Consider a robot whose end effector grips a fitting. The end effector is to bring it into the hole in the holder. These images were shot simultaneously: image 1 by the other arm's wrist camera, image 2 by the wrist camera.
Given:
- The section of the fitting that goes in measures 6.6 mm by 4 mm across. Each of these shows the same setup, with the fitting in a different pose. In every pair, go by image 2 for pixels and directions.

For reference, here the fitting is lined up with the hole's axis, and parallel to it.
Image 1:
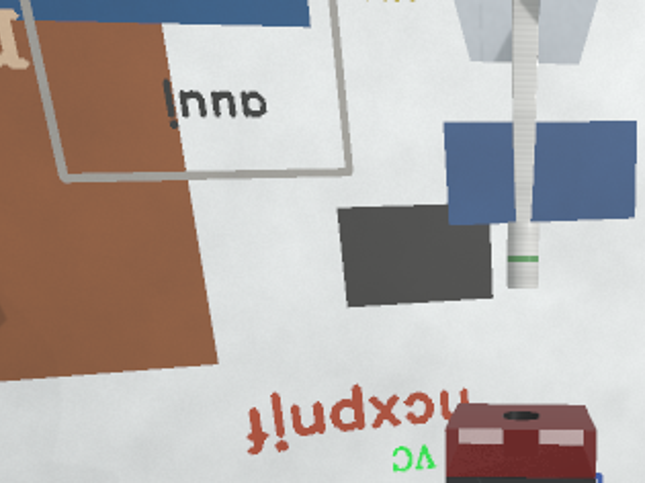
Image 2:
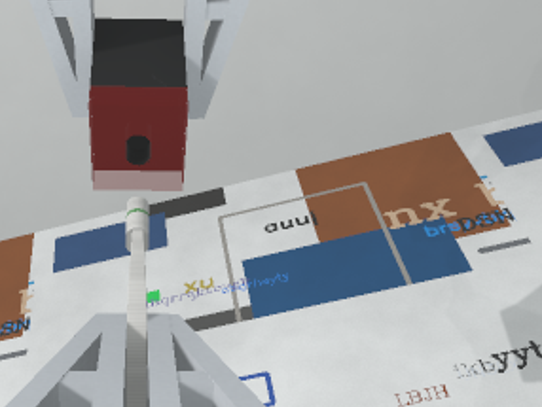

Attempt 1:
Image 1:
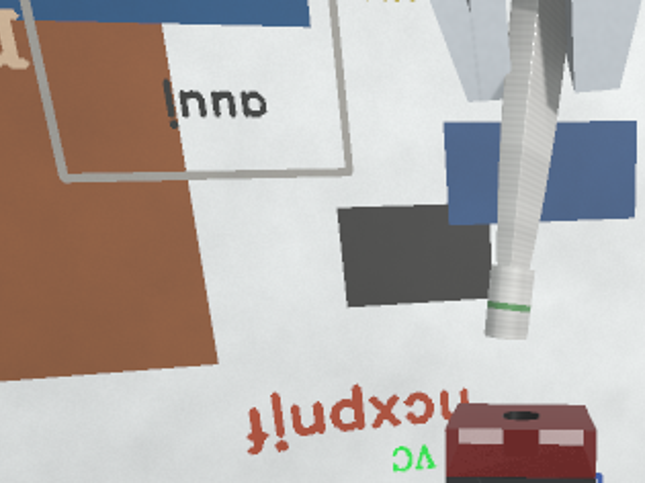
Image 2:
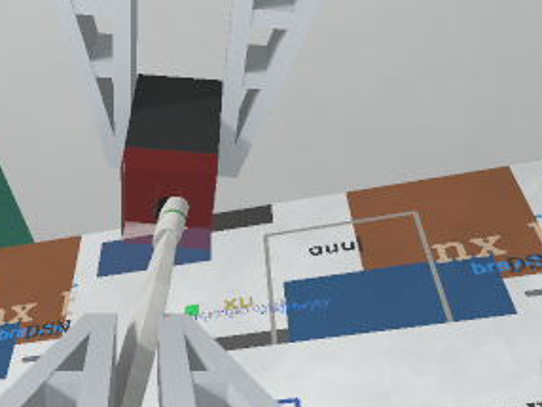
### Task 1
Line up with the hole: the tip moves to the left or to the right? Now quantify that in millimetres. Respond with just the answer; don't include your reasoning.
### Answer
left, 1.4 mm
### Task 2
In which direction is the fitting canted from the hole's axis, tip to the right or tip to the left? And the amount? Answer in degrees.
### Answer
right, 6 degrees
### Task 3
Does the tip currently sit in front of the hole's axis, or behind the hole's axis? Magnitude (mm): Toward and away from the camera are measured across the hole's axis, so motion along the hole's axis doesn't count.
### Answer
in front, 11.7 mm
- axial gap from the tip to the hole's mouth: 11.0 mm

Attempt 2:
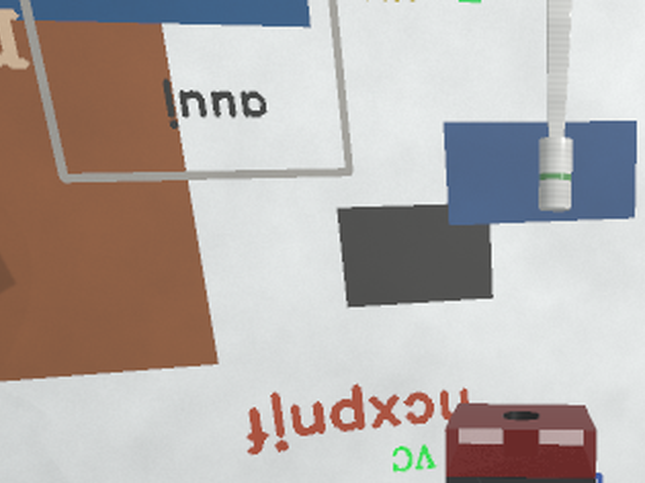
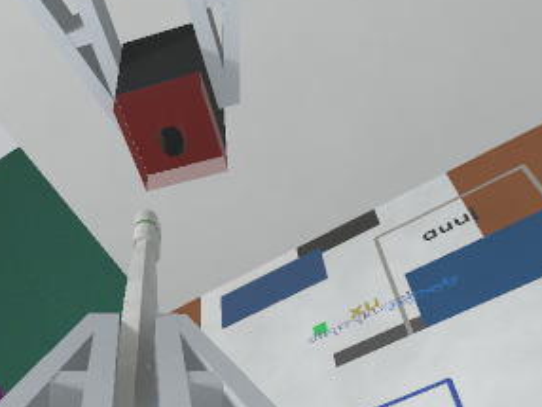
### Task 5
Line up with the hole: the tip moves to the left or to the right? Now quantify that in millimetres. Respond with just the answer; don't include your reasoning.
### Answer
right, 3.8 mm
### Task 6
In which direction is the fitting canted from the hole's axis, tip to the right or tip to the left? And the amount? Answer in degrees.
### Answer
0 degrees
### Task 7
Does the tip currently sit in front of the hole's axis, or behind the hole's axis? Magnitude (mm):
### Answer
behind, 0.9 mm
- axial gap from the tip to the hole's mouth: 26.2 mm

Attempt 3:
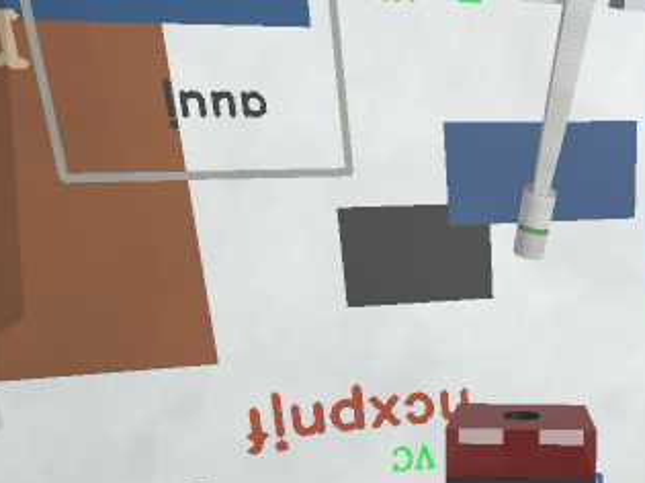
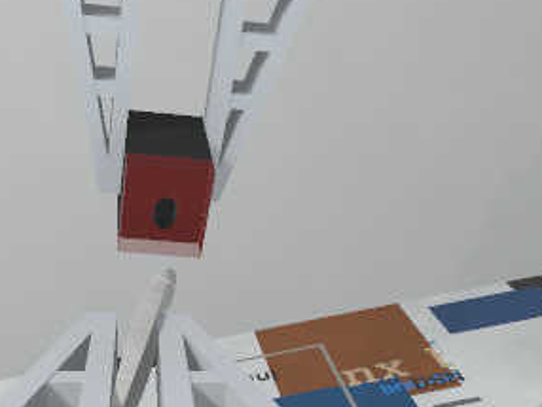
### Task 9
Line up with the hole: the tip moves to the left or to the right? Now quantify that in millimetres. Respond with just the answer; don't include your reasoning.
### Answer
right, 1.3 mm
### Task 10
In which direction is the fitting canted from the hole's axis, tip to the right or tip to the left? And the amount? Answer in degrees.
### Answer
right, 7 degrees
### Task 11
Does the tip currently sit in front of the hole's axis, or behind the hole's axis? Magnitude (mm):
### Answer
behind, 3.3 mm
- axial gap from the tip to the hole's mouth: 21.1 mm
